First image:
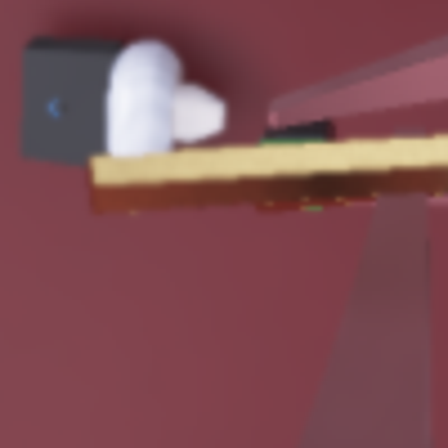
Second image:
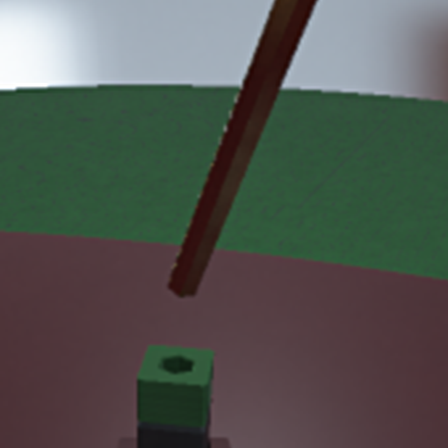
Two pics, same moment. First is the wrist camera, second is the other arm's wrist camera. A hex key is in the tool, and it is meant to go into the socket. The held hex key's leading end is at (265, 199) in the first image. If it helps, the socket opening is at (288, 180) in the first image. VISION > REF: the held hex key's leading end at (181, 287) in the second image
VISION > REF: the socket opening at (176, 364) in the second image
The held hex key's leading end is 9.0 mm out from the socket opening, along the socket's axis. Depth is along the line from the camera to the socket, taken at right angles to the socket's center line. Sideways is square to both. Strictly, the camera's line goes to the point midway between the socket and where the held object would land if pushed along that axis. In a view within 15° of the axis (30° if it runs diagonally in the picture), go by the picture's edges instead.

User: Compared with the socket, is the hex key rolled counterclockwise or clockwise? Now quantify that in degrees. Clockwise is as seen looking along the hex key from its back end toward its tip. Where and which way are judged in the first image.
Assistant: Unclear from this view: probably between 10° clockwise and 19° counterclockwise. I'd look again from closer, or from another side.
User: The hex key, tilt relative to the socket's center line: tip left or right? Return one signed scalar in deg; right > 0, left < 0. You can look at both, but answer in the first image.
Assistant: -11
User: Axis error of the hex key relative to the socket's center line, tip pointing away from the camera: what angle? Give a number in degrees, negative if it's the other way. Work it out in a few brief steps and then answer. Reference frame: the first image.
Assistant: Tip at (265, 199)
50 mm back along its center line: (391, 181)
If it were straight, that would be at (202, 353)
The difference has a component of 211.2 px closer to the camera
At about 10.88 px/mm, that's 211.2 / 10.88 = 19.4 mm
Its back end leans asin(19.4 / 50) = 23° that way, so its tip points farther from the camera
So: 23
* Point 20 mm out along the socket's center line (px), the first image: (271, 225)
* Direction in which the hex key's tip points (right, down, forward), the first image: [-0.34, 0.01, 0.94]
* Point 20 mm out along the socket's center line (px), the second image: (181, 201)
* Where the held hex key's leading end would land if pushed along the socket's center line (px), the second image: (179, 356)
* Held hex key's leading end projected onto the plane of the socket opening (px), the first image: (273, 180)
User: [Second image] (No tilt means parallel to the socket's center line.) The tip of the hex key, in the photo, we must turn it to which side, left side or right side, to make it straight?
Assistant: right
